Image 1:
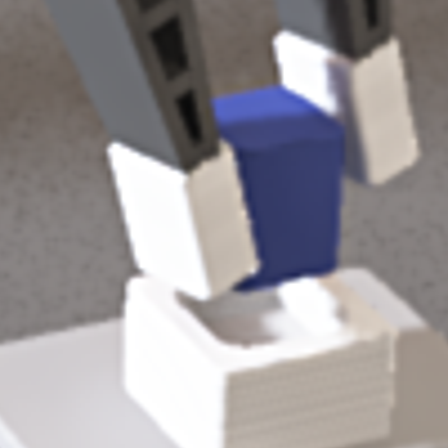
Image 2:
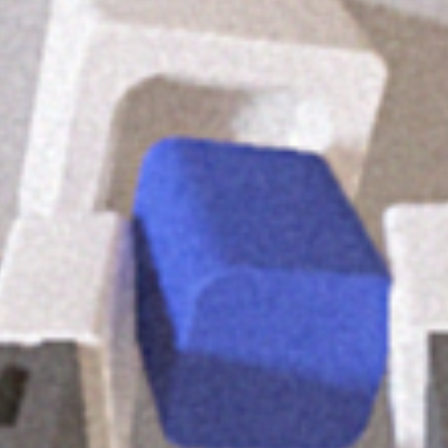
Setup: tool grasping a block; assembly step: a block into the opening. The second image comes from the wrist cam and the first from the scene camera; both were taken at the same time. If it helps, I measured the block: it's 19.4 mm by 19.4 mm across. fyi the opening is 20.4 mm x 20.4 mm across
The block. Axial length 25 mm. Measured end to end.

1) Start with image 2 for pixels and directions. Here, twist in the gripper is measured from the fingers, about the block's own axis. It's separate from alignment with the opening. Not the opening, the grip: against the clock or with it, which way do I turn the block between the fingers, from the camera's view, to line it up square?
against
